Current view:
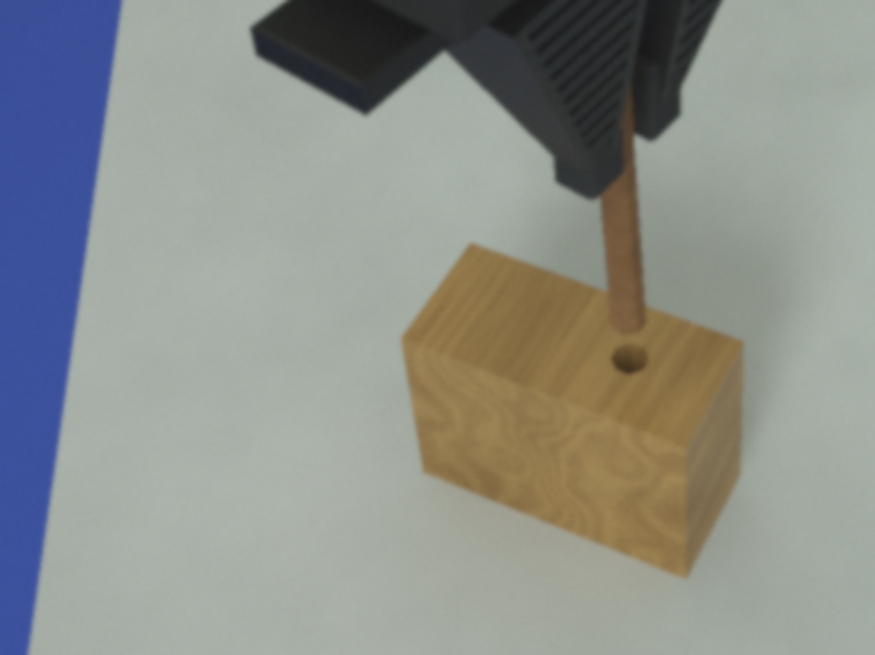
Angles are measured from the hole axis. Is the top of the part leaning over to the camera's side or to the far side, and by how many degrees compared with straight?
To the camera's side, 3 degrees.
